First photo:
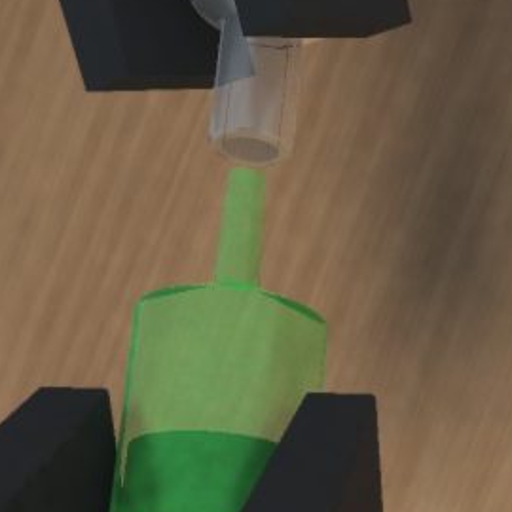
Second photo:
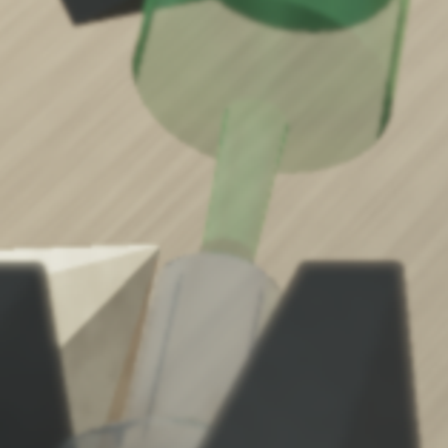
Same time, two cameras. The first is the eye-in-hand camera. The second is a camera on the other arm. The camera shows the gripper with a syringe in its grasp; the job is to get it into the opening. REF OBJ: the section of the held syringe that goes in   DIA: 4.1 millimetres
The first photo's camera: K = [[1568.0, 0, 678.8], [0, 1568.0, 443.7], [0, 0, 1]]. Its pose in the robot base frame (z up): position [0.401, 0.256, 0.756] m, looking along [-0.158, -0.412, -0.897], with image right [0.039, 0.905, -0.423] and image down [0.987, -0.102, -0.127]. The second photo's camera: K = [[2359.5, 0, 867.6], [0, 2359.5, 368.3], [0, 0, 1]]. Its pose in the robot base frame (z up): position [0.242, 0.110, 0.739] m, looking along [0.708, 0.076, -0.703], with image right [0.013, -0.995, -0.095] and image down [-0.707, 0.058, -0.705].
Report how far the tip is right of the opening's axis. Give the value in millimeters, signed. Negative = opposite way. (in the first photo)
0.0
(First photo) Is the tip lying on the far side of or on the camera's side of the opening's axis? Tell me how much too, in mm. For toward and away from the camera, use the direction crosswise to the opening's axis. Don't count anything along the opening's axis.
0.0 mm
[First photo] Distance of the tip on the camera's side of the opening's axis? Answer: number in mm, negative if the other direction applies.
0.0
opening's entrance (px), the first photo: x=250, y=149
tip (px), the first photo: x=247, y=175
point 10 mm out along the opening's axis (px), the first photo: x=240, y=247
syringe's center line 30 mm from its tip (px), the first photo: x=215, y=483
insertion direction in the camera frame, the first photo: [0.02, -0.96, 0.28]
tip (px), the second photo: x=227, y=255
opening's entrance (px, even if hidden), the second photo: x=220, y=288
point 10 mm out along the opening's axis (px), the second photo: x=246, y=168
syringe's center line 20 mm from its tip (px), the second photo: x=276, y=29
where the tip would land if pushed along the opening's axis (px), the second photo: x=220, y=288
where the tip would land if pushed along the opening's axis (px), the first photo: x=250, y=149
